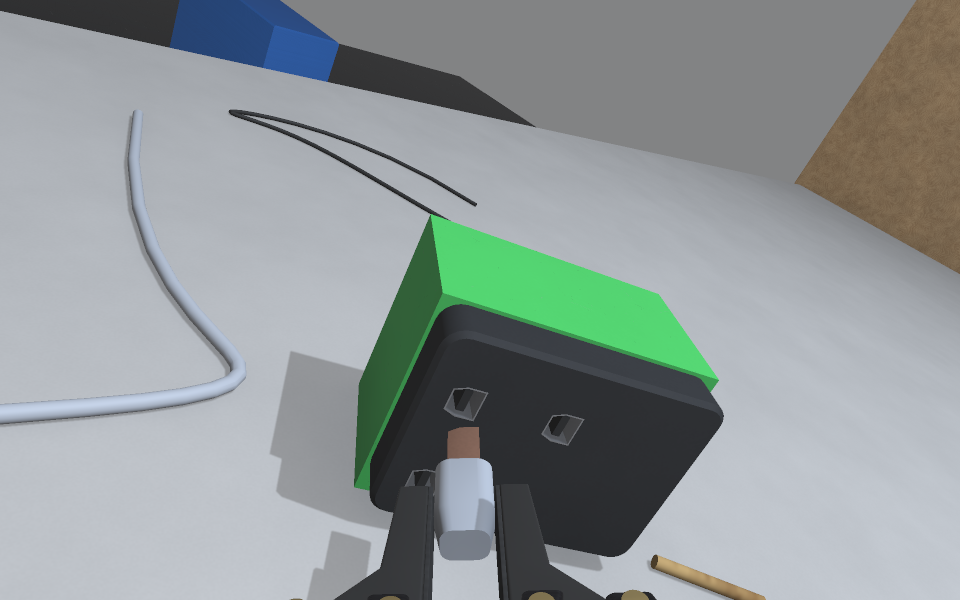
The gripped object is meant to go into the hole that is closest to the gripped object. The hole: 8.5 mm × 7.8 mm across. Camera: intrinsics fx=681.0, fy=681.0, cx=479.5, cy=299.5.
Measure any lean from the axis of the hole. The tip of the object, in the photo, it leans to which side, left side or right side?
right
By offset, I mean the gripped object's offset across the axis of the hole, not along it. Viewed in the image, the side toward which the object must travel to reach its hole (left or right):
Right
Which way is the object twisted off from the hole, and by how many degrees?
Counterclockwise, 23°
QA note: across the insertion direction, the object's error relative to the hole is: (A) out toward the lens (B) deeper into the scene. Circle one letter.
B
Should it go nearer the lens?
Yes
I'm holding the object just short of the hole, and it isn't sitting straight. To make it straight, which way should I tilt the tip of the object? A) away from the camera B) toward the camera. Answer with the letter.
B
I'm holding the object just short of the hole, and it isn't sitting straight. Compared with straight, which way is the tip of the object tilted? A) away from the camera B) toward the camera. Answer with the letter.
A
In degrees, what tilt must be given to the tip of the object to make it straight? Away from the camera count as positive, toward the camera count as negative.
-3°
